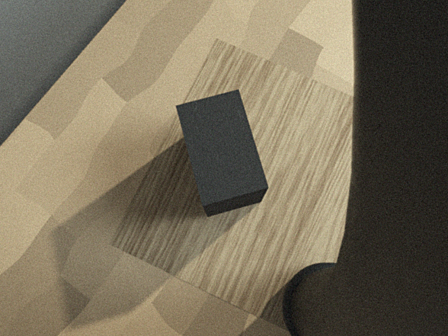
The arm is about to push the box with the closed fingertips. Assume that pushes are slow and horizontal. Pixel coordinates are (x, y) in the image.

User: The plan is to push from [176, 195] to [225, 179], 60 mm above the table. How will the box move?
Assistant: It slides, and turns counterclockwise by about 30° (seen from above).
